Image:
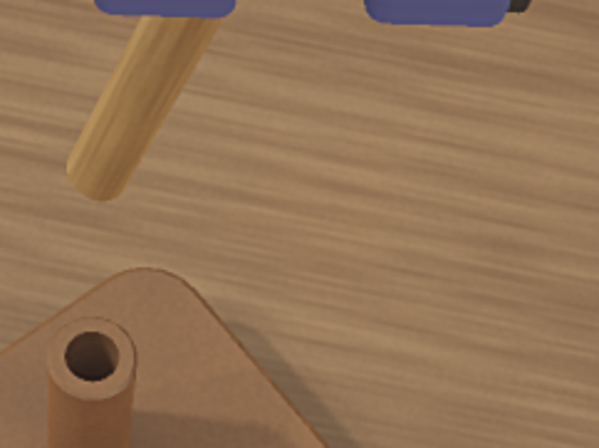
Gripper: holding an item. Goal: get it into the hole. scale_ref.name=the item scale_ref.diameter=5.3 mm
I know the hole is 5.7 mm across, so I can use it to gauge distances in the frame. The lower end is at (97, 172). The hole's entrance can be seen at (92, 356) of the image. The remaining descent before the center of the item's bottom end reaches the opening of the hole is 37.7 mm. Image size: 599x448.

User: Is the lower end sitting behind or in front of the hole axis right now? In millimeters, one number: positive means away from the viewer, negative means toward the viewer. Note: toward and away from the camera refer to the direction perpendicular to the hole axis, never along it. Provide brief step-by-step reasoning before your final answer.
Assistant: Lower end at (97, 172), hole at (92, 356)
Gap along the axis ≈ 37.7 mm
Pushed straight in, it lands at (87, 372)
Its miss has a component of 15.9 px toward the viewer
Scale that way ≈ 8.83 px/mm
Offset = 15.9 / 8.83 = 1.8 mm
Answer: -1.8
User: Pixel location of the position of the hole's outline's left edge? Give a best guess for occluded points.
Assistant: (64, 354)
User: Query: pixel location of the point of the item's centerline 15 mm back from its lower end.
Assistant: (155, 66)
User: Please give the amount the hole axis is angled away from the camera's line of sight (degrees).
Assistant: 26 deg
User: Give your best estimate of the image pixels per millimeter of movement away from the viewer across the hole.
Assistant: 8.8
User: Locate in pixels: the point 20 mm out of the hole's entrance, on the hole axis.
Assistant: (97, 260)
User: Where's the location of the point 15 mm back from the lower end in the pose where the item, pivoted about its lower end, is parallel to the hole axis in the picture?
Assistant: (102, 63)
